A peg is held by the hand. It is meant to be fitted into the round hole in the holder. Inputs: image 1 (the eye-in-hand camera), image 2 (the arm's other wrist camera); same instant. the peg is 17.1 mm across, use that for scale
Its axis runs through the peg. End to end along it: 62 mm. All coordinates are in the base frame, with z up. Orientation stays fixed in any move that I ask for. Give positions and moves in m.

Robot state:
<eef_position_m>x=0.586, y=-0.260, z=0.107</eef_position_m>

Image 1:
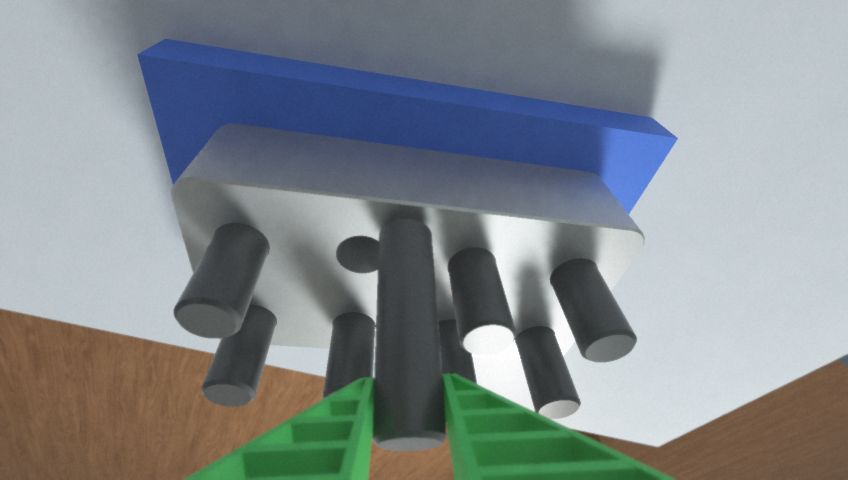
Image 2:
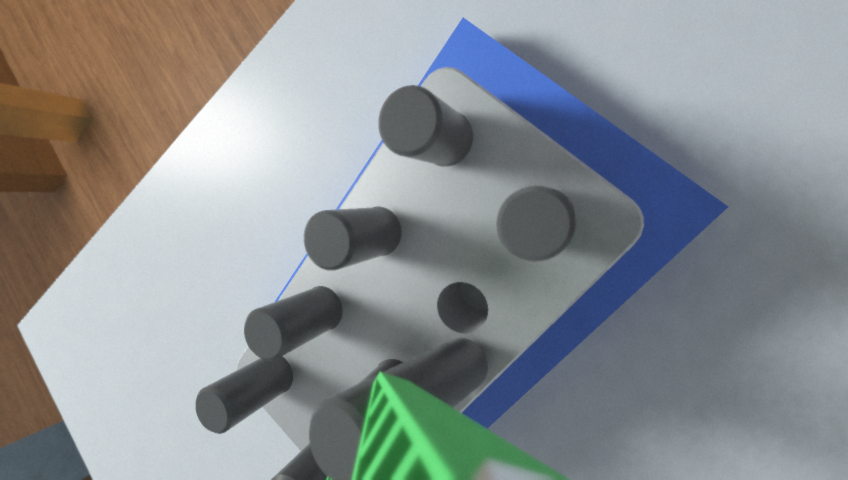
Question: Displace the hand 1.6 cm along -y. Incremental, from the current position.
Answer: x=0.000, y=-0.016, z=0.000
